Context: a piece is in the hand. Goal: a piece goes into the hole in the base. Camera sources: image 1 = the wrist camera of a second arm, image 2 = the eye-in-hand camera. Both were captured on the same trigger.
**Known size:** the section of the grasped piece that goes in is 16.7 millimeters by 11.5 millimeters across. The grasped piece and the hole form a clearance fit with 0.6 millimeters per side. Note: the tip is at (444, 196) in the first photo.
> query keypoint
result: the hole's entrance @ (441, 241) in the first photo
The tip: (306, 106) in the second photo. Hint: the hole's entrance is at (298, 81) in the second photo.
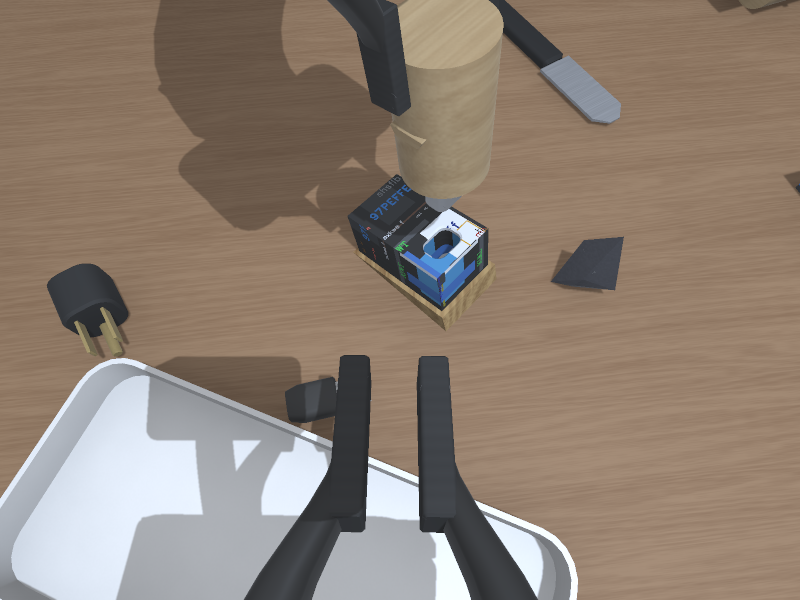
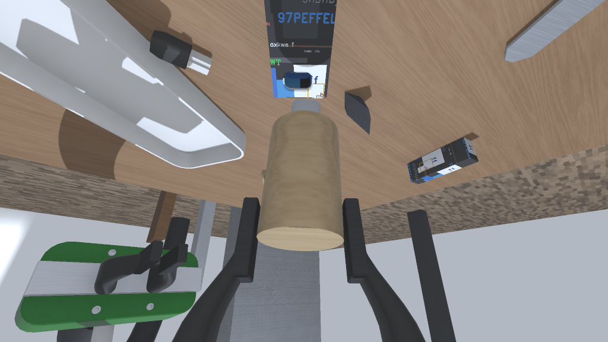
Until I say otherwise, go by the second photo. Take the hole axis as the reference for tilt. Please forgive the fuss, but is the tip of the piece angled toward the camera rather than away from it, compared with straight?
Yes
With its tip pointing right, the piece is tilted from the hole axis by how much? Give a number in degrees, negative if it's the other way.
2
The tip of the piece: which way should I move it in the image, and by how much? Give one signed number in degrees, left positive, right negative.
2°
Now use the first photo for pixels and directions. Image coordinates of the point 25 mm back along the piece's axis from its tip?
(444, 156)
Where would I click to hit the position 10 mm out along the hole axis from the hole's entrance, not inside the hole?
(440, 228)
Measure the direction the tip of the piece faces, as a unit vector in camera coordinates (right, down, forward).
[0.09, 0.45, 0.89]
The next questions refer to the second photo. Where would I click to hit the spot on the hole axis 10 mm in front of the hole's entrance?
(297, 91)
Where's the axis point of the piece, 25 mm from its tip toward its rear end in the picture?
(304, 140)
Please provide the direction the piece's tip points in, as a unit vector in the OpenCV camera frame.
[0.04, -0.85, 0.53]
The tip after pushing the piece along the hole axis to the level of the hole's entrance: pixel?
(305, 81)
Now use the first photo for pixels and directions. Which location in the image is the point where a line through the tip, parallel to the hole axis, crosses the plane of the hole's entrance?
(448, 234)
